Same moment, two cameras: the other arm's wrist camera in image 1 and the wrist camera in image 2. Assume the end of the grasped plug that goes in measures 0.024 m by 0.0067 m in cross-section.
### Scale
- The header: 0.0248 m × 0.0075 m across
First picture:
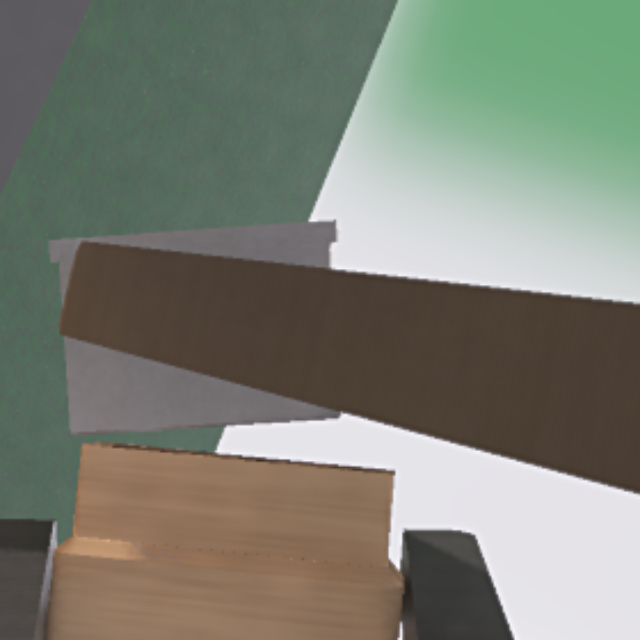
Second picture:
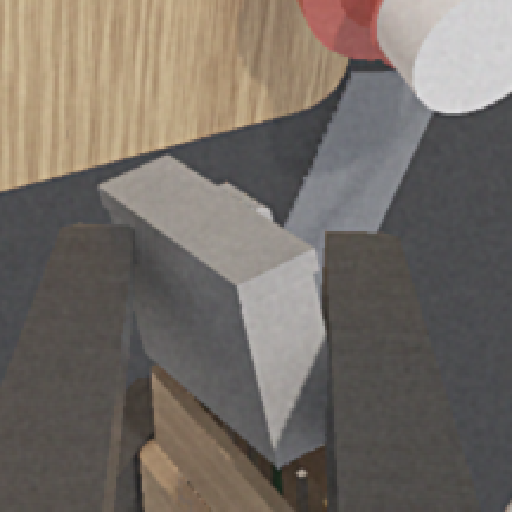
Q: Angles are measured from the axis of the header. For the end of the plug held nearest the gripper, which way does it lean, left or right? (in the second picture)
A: left

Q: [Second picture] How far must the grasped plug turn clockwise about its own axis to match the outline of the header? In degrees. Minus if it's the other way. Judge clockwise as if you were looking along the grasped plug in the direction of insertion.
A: 0

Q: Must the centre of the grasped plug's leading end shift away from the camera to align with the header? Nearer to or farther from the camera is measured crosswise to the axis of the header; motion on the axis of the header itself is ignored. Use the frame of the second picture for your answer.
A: No

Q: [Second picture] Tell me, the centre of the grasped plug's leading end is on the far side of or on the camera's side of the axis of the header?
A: Far side

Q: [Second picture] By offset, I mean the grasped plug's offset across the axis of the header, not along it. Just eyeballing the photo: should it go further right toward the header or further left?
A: It should go further right.

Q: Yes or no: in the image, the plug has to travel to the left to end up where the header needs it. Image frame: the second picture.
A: No

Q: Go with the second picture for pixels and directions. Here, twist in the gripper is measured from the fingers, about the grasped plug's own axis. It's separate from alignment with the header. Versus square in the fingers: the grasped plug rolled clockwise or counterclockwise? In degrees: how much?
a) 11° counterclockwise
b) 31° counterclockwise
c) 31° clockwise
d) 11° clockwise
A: b

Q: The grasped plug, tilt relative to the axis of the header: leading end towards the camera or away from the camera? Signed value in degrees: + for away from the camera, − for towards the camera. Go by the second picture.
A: -5

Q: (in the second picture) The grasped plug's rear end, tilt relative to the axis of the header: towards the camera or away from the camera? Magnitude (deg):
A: 5° away
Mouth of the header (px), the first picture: [241, 457]
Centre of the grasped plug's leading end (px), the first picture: [209, 423]
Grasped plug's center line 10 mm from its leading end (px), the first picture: [201, 312]
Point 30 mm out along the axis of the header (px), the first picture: [271, 130]
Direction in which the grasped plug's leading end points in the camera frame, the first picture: [0.07, 1.00, -0.04]
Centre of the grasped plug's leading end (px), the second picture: [240, 392]
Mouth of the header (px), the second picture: [275, 431]
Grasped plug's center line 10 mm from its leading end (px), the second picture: [217, 291]
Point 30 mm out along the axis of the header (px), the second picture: [263, 126]
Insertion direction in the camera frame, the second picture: [0.03, 0.94, 0.35]
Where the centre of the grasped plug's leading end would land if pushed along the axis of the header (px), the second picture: [242, 418]
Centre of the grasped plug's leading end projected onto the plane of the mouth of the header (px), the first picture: [206, 454]

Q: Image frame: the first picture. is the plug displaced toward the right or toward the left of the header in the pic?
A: toward the left

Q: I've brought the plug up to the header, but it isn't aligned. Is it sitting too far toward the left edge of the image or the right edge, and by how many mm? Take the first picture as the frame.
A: The left edge, 3.2 mm
